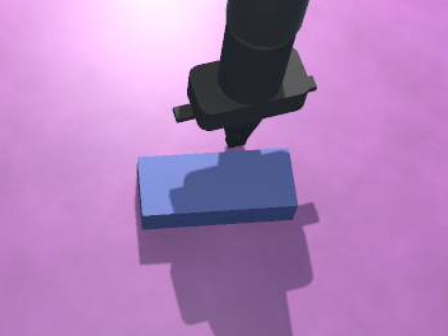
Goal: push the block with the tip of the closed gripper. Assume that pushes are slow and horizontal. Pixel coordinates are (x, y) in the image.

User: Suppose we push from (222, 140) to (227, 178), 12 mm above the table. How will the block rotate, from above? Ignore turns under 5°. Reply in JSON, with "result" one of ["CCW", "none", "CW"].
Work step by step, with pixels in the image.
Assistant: In the image, it goes mostly down.
The center of mass is at (215, 188).
The push's line passes right of the center of mass.
Pushing down, right of the center of mass, turns it clockwise.
Answer: {"result": "CW"}
